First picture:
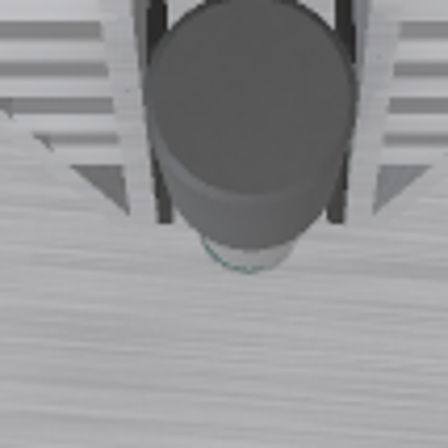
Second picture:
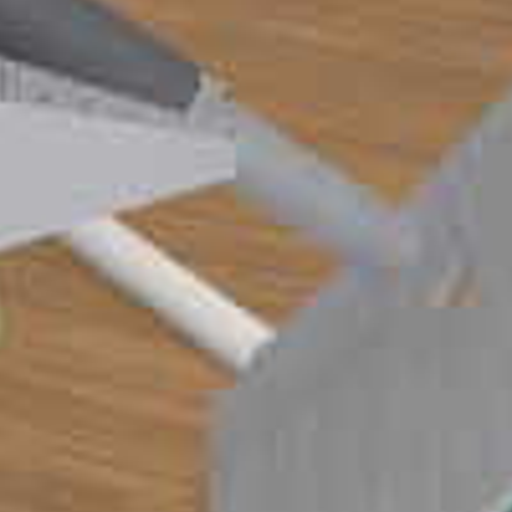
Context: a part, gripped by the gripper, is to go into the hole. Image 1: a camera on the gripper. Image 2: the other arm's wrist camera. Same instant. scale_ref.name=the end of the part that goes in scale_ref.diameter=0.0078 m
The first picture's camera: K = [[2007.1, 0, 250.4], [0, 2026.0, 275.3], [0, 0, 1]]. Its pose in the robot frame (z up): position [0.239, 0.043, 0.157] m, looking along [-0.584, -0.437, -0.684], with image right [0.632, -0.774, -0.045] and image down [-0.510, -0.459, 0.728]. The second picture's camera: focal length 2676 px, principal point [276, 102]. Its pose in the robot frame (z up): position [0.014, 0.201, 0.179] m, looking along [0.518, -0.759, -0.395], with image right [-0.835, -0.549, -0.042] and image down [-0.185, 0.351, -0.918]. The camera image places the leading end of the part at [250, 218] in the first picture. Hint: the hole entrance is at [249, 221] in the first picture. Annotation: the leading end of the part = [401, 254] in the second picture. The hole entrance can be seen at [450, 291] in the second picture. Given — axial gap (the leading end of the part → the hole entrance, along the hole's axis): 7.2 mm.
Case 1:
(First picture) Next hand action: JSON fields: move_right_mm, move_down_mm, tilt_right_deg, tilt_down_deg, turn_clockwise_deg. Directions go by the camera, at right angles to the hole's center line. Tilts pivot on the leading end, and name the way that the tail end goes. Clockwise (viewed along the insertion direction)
{"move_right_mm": 0.0, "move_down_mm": 0.0, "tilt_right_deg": 1, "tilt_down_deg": 5, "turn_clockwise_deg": 0}
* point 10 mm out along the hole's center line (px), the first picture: [251, 217]
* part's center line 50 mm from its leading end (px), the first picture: [251, 113]
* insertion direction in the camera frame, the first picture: [-0.02, 0.00, 1.00]
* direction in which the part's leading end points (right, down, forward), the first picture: [0.00, 0.08, 1.00]
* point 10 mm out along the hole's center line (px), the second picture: [382, 239]
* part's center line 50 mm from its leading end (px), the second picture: [21, 11]
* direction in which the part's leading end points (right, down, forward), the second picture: [0.81, 0.52, 0.28]
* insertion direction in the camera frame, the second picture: [0.76, 0.59, 0.28]
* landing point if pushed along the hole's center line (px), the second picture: [450, 292]
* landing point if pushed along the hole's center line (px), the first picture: [249, 220]
